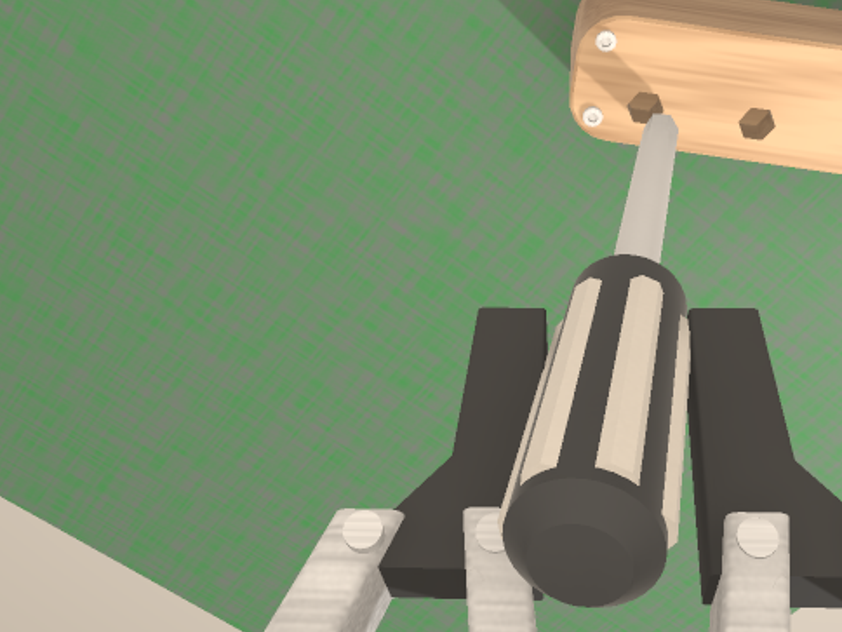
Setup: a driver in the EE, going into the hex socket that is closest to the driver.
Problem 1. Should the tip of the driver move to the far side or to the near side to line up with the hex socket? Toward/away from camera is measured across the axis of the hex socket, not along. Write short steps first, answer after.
Tip at (661, 127), hex socket at (645, 108)
Gap along the axis ≈ 4.4 mm
Pushed straight in, it lands at (659, 120)
Its miss has a component of 14.6 px to the far side
Scale that way ≈ 4.44 px/mm
Offset = 14.6 / 4.44 = 3.3 mm
Answer: Near side
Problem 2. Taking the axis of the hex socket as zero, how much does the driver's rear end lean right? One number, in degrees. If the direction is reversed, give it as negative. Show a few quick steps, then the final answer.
Tip at (661, 127)
50 mm back along its center line: (642, 229)
If it were straight, that would be at (684, 240)
The difference has a component of 39.0 px left
At about 6.17 px/mm, that's 39.0 / 6.17 = 6.3 mm
Its rear end leans asin(6.3 / 50) = 7° that way, so its tip points right
Answer: -7
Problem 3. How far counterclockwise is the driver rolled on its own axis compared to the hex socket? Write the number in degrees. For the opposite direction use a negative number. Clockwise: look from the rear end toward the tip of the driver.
+9
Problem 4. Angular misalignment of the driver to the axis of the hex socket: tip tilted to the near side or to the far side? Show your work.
Tip at (661, 127)
50 mm back along its center line: (642, 229)
If it were straight, that would be at (684, 240)
The difference has a component of 16.5 px to the near side
At about 5.4 px/mm, that's 16.5 / 5.4 = 3.1 mm
Its rear end leans asin(3.1 / 50) = 4° that way, so its tip points to the far side
Answer: Far side
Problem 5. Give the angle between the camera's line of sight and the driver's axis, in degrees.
20°
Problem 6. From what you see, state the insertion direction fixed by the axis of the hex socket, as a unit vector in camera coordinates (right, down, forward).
[0.07, -0.46, 0.88]
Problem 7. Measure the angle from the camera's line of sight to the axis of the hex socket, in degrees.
21°
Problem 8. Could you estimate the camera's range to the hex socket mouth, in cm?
21.7 cm
